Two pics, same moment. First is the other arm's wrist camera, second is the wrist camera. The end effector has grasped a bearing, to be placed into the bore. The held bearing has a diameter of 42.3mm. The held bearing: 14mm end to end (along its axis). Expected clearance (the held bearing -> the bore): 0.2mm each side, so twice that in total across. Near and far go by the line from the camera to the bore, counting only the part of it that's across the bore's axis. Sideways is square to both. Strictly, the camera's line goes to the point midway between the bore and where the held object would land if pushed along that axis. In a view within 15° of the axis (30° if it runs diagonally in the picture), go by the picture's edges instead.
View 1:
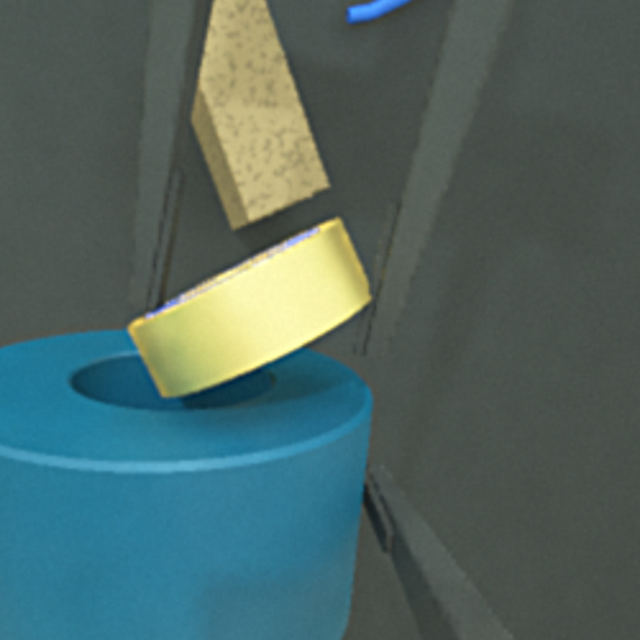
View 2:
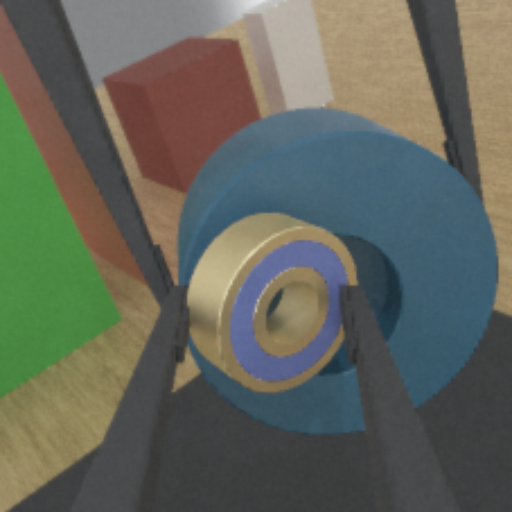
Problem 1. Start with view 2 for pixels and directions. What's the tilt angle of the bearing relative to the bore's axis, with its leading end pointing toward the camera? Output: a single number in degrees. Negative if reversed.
12
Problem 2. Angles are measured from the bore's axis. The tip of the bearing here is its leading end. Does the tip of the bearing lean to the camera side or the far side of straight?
It leans to the camera side, by 12°.
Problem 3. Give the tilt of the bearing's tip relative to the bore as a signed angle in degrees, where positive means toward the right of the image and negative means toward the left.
-26°
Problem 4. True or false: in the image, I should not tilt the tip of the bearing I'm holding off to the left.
True
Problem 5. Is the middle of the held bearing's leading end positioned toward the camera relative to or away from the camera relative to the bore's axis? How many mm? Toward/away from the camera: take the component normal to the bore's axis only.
toward, 17.4 mm
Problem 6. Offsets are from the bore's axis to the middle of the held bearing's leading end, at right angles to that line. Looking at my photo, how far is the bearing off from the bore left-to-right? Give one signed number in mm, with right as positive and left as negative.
-15.4 mm
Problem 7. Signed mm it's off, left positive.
15.4 mm
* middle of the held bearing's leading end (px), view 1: (262, 344)
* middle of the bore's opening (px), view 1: (170, 376)
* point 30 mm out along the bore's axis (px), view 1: (171, 229)
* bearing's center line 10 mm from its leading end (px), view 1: (239, 295)
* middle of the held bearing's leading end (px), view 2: (258, 293)
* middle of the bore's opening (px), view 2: (328, 309)
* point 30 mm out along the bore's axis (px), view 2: (355, 358)
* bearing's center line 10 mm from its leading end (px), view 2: (281, 306)
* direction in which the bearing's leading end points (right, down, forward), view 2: [-0.57, -0.31, 0.76]
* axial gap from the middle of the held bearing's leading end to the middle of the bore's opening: 11.0 mm
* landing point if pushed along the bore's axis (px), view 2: (253, 278)
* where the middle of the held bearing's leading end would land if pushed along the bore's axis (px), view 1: (259, 400)
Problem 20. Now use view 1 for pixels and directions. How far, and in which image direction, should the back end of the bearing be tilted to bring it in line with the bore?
27° to the right
